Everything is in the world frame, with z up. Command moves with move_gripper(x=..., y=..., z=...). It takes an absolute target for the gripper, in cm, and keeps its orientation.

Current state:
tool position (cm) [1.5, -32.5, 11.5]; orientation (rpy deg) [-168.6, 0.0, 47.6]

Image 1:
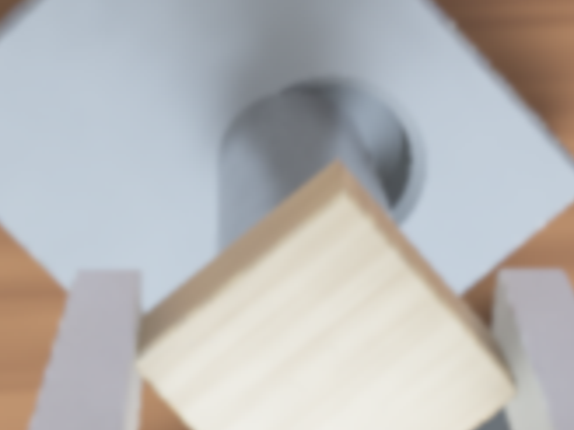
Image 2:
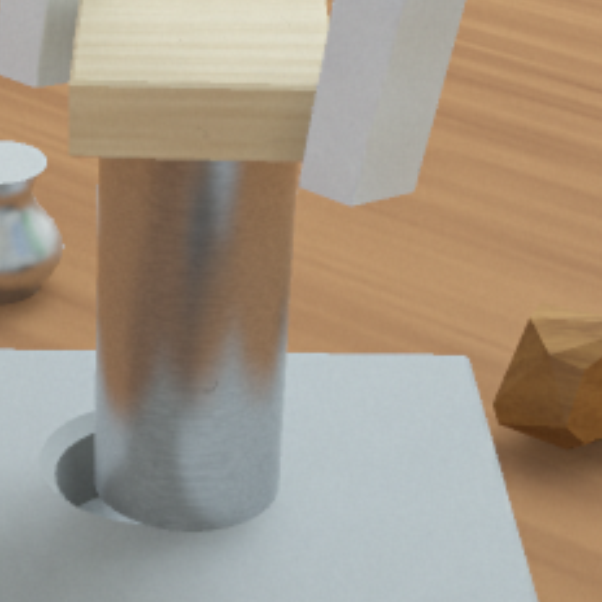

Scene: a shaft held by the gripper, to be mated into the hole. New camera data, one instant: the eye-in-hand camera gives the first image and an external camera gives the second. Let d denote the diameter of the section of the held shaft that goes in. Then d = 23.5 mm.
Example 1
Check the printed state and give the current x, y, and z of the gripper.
[1.5, -32.5, 11.5]
